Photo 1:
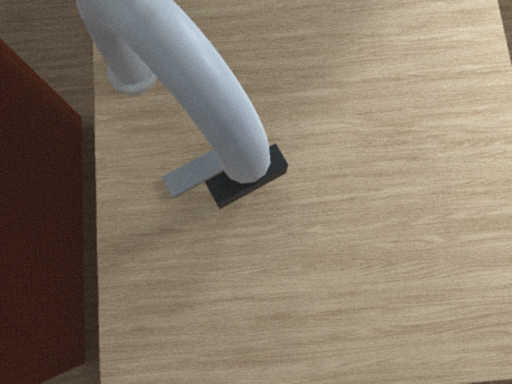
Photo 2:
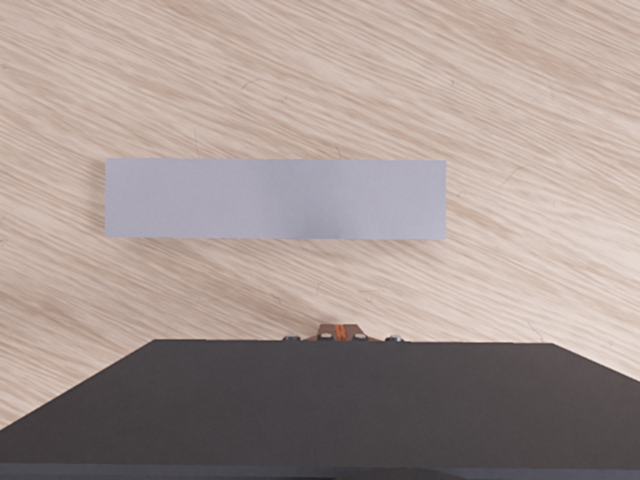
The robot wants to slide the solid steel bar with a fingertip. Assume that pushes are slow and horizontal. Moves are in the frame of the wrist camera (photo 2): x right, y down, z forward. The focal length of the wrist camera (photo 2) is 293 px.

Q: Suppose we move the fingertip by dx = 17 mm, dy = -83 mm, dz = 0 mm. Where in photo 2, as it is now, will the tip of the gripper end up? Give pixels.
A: (371, 177)

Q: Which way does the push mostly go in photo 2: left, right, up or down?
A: up

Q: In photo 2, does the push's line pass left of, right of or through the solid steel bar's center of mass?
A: Right of it

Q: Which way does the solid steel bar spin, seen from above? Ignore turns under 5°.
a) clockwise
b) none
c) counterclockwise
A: c
